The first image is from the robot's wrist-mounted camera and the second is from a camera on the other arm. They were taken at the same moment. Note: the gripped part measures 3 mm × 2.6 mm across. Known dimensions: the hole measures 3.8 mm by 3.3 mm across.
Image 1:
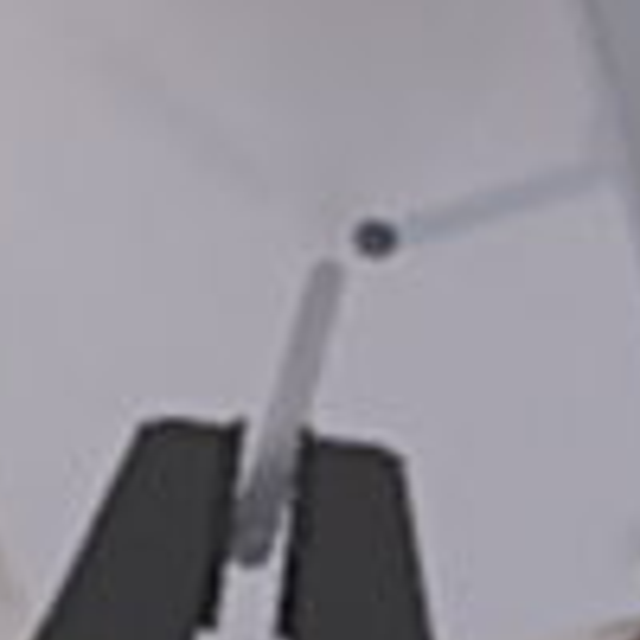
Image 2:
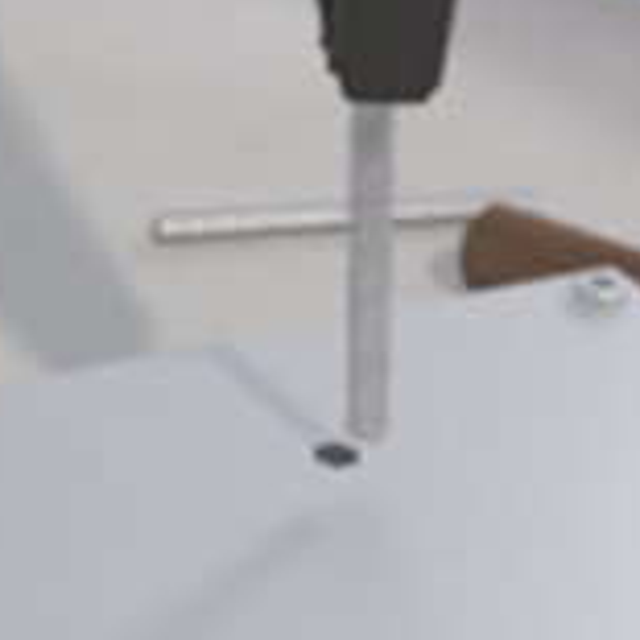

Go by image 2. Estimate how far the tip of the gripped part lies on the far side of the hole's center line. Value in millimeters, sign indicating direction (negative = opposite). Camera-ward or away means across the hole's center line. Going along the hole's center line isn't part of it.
-2.8
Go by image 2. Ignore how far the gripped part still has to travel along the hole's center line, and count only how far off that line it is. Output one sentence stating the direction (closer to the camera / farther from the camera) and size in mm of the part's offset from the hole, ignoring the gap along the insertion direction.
The part is 2.8 mm closer to the camera.
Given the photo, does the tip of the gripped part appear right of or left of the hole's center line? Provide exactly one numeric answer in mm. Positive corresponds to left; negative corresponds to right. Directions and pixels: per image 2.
-2.0
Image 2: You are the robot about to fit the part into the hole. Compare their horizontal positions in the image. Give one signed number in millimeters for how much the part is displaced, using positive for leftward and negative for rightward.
-2.0 mm
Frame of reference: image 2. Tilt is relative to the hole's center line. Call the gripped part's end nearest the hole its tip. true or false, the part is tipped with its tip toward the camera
false
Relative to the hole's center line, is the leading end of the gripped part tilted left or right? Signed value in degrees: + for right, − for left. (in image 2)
3.5
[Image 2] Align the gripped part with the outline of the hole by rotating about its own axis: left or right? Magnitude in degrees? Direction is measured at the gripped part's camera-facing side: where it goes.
Unclear from this view: somewhere between 2.0° left and 36.0° right. I'd look again from closer, or from another side.
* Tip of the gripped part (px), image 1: (328, 275)
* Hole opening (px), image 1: (375, 239)
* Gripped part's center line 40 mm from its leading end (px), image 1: (250, 548)
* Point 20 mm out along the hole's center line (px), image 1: (359, 377)
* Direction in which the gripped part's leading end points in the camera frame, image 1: [0.12, -0.41, 0.90]
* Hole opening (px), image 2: (336, 455)
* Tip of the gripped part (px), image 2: (366, 434)
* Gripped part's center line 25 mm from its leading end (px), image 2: (372, 122)
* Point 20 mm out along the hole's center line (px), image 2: (358, 210)
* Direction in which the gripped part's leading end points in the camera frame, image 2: [0.04, 0.89, 0.45]
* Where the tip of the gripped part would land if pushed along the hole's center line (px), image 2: (362, 478)
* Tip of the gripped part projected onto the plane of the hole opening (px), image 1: (331, 251)
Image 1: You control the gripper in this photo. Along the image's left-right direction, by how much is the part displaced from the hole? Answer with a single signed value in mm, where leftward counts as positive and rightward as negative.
+3.1 mm
